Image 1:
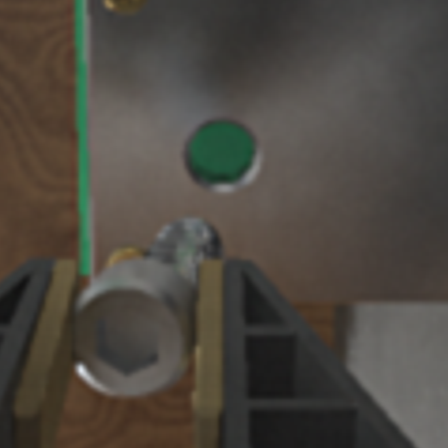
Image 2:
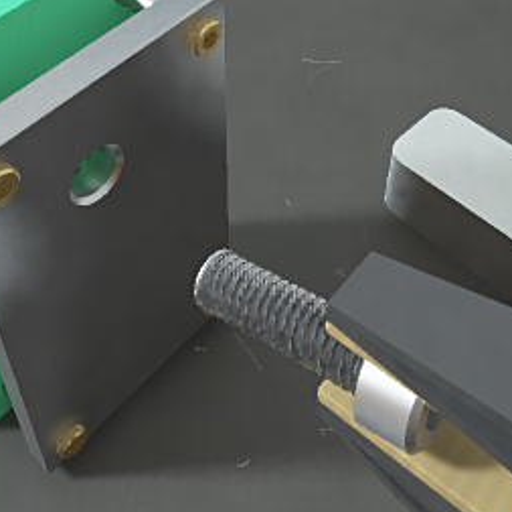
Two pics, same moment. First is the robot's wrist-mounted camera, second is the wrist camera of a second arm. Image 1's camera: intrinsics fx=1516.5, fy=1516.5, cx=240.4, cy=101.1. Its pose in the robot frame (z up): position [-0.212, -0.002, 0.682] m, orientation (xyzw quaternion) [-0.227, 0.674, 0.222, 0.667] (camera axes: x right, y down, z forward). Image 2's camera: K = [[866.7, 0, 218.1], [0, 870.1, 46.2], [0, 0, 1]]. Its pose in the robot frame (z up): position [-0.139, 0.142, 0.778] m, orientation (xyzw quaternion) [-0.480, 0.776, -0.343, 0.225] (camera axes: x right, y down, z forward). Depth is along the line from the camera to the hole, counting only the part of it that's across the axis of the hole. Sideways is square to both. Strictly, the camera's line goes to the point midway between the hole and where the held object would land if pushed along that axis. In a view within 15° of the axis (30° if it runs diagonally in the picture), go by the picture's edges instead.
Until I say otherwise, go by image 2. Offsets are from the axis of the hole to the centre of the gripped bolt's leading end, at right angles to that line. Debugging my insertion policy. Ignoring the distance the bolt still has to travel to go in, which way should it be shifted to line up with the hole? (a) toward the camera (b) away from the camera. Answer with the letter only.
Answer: b
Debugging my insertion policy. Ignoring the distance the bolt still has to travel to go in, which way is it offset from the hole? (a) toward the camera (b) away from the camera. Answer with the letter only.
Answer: a
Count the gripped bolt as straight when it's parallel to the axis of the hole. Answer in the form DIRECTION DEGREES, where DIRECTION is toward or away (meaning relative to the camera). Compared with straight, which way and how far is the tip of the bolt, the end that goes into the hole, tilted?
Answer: away 7
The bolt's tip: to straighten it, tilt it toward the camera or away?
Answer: Toward, by 7°.
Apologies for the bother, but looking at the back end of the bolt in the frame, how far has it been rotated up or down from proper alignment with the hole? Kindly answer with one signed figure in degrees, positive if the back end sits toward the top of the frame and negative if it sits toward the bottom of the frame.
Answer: +8°
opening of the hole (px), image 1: [222, 155]
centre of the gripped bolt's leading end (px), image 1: [191, 248]
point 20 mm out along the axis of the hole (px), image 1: [222, 207]
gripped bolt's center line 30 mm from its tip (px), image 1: [129, 338]
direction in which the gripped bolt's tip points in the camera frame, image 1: [0.17, -0.19, 0.97]
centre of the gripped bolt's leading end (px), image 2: [213, 277]
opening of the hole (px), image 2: [97, 174]
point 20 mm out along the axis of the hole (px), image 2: [197, 253]
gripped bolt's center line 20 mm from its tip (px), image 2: [351, 352]
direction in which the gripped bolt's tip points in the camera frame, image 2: [-0.77, -0.26, 0.59]
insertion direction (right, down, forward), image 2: [-0.73, -0.44, 0.52]
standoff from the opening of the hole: 25.9 mm
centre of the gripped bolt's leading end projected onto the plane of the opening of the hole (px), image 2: [78, 170]
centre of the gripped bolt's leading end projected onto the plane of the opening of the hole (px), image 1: [195, 176]
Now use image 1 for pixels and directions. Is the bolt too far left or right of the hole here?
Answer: left
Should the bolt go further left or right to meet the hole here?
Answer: right
